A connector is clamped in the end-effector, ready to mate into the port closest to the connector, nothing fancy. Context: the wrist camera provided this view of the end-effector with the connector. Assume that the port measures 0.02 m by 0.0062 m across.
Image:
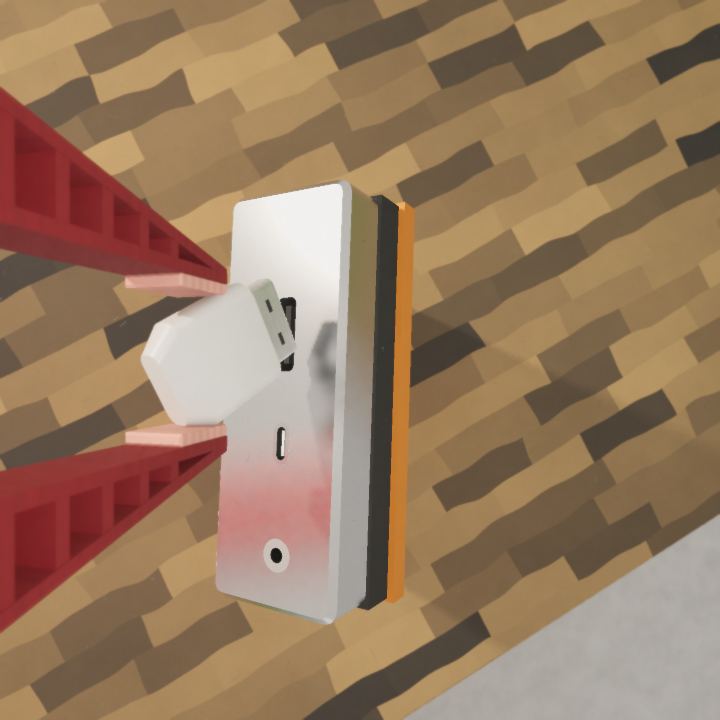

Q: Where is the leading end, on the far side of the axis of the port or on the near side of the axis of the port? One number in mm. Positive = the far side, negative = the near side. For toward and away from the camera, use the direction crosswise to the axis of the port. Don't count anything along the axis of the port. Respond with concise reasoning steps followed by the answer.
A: Leading end at [277, 315], port at [285, 334]
Gap along the axis ≈ 11.7 mm
Pushed straight in, it lands at [305, 321]
Its miss has a component of 17.0 px to the near side
Scale that way ≈ 3.03 px/mm
Offset = 17.0 / 3.03 = 5.6 mm
Answer: -5.6
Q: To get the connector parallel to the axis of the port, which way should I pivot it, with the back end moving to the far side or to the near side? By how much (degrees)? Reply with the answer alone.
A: 2° to the near side
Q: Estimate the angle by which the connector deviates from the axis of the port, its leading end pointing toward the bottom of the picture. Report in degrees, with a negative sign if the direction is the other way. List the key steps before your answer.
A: Leading end at [277, 315]
30 mm back along its center line: [183, 378]
If it were straight, that would be at [182, 294]
The difference has a component of 84.0 px toward the bottom of the picture
At about 4.95 px/mm, that's 84.0 / 4.95 = 17.0 mm
Its back end leans asin(17.0 / 30) = 35° that way, so its leading end points toward the top of the picture
Answer: -35
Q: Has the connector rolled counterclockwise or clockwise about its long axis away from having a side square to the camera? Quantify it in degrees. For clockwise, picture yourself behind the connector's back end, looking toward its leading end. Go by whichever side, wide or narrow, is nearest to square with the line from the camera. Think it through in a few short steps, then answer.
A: Across its leading end, its midline runs from [263, 278] to [290, 350]
Square to the camera, that would run from [254, 281] to [300, 348]
So it's rolled about 21° clockwise
Answer: 21° clockwise
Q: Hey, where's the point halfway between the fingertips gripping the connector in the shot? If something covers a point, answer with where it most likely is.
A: [201, 360]
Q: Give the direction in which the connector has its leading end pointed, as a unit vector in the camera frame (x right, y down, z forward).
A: [0.55, -0.49, 0.68]
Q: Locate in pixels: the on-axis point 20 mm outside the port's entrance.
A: [233, 324]
